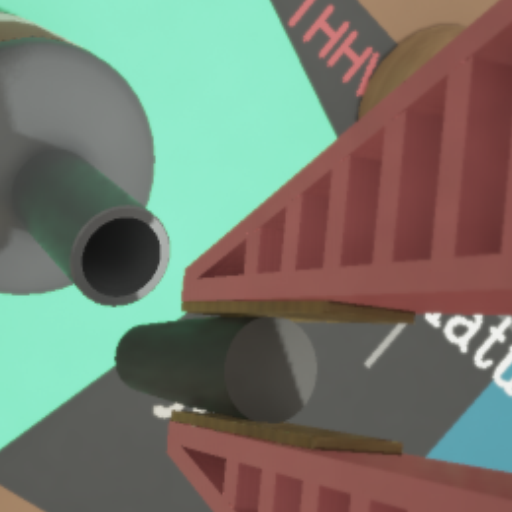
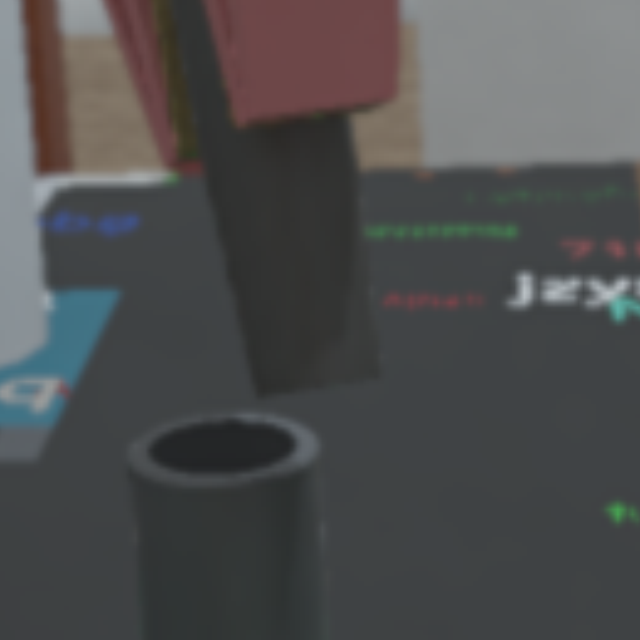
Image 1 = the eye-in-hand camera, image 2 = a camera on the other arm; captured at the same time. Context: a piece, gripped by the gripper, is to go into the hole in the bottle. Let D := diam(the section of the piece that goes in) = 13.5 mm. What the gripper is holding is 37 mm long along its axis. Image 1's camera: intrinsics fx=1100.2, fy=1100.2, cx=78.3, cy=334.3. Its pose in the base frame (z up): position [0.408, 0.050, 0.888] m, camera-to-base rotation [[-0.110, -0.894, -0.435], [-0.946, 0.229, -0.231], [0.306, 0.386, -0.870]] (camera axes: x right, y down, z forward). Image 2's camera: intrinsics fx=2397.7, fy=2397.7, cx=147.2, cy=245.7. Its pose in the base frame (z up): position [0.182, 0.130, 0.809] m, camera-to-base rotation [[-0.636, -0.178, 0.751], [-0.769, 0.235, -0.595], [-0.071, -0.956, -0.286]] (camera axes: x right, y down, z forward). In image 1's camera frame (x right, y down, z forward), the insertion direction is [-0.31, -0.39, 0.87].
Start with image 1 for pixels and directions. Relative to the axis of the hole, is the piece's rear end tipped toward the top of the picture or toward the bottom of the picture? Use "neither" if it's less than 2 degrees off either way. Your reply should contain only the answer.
Up
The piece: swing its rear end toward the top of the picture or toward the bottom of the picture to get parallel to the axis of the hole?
Down
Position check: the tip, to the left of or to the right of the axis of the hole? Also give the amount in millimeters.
Right, 1.0 mm
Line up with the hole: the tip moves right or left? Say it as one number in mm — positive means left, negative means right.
1.0
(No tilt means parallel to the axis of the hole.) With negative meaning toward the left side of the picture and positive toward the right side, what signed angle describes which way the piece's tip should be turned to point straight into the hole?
+6°
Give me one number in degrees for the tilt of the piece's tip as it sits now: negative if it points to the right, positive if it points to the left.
+6°
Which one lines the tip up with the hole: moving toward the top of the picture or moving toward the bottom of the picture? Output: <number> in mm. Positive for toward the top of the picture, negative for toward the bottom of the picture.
14.2
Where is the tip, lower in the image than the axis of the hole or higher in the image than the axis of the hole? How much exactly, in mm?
Lower, 14.2 mm
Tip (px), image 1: x=145, y=357
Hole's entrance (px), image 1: x=121, y=257
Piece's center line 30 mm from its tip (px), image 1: x=242, y=367
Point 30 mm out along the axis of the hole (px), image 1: x=194, y=326
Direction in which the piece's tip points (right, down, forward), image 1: [-0.39, -0.02, 0.92]
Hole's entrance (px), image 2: x=222, y=446
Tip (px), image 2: x=319, y=387
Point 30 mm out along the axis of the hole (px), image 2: x=202, y=130
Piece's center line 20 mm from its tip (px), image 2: x=279, y=160
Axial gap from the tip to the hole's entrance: 9.3 mm
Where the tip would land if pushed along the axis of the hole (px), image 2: x=324, y=488
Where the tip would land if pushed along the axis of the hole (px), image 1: x=125, y=335
